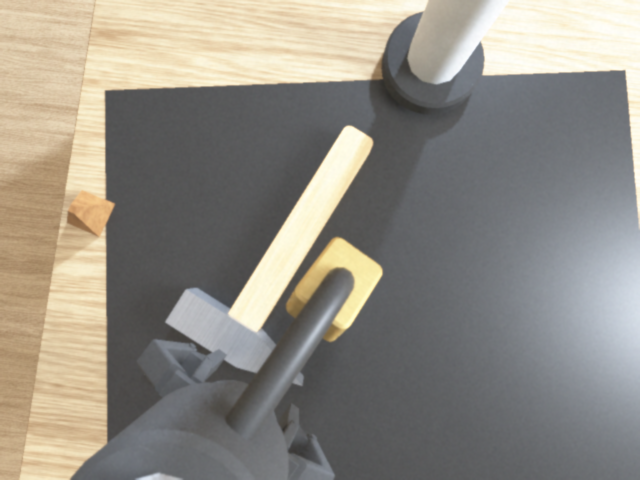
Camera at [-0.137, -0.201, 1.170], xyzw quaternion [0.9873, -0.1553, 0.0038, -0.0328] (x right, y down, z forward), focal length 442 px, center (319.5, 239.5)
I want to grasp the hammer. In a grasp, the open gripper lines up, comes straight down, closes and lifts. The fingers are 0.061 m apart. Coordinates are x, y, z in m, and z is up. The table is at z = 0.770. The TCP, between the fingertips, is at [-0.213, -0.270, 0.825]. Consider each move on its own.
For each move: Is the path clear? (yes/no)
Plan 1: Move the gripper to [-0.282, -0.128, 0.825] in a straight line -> yes
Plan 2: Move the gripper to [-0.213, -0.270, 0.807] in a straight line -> yes
